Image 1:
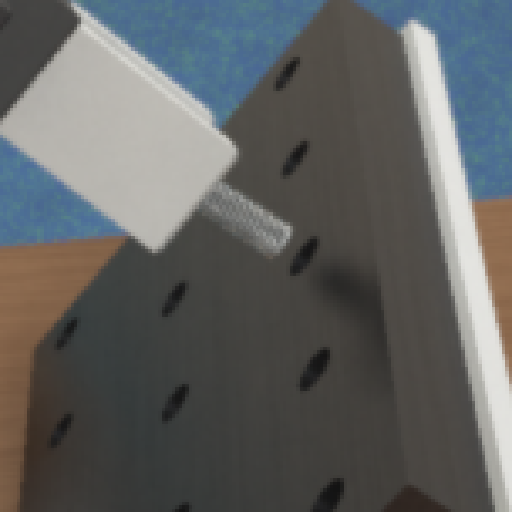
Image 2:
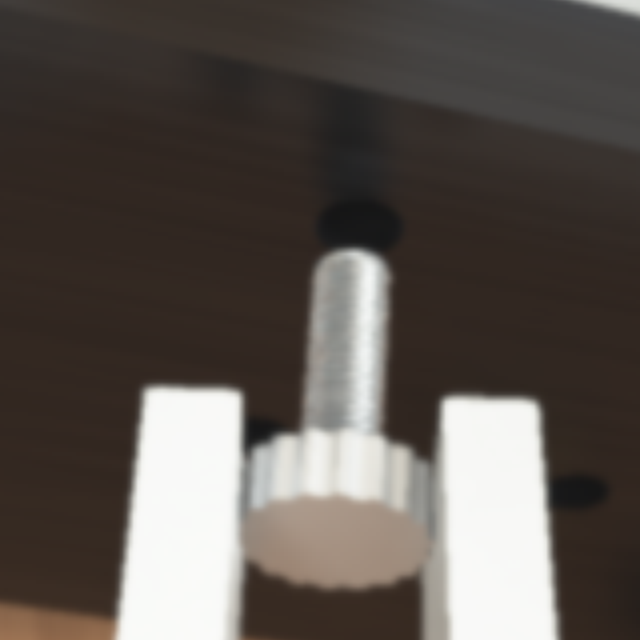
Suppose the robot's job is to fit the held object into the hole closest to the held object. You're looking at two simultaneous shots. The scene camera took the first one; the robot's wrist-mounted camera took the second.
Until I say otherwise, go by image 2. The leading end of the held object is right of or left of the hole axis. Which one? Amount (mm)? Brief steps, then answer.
Tip at (352,272), hole at (359,228)
Gap along the axis ≈ 4.3 mm
Pushed straight in, it lands at (353,230)
Its miss has a component of 6.2 px left
Scale that way ≈ 12.31 px/mm
Offset = 6.2 / 12.31 = 0.5 mm
Answer: 0.5 mm left

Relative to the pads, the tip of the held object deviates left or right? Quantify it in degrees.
2° right
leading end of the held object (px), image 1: (280,242)
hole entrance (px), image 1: (303,256)
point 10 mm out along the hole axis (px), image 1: (253,222)
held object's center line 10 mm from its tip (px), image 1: (229,208)
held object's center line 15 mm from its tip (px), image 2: (341,432)
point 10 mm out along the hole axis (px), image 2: (358,328)
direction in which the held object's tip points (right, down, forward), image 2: [0.07, -0.82, 0.57]
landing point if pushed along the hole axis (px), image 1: (302,257)
